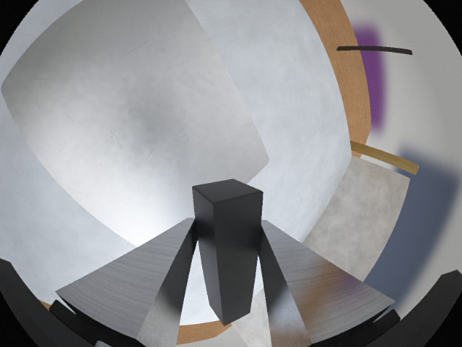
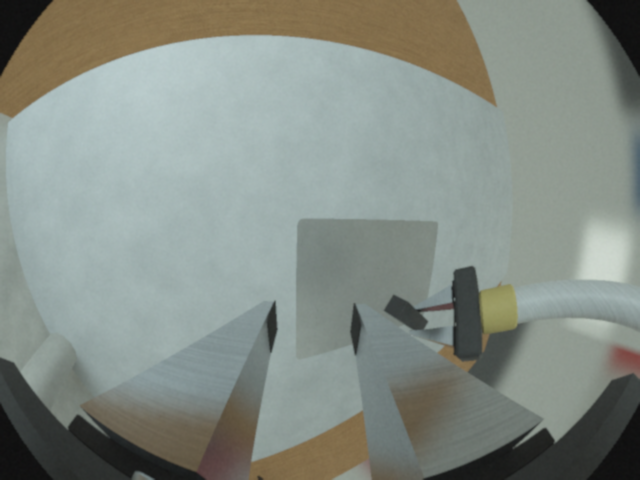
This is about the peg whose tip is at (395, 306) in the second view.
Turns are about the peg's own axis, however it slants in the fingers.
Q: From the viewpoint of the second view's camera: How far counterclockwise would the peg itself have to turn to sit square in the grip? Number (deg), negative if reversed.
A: 31
